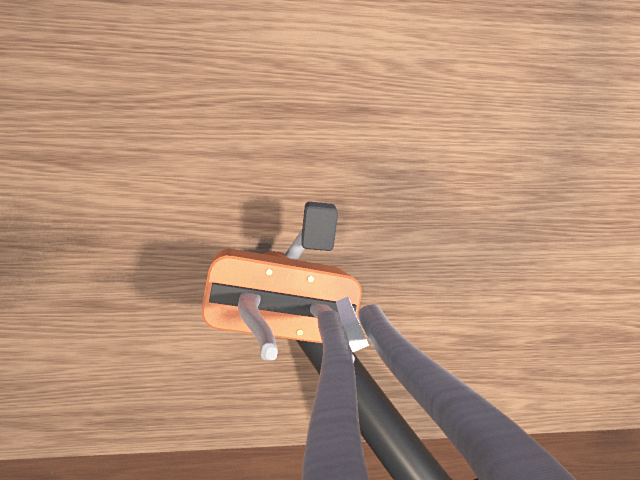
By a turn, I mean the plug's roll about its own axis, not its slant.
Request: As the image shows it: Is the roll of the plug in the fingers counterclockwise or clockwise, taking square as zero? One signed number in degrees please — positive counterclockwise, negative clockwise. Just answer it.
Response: +18
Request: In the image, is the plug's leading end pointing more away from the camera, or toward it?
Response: Away
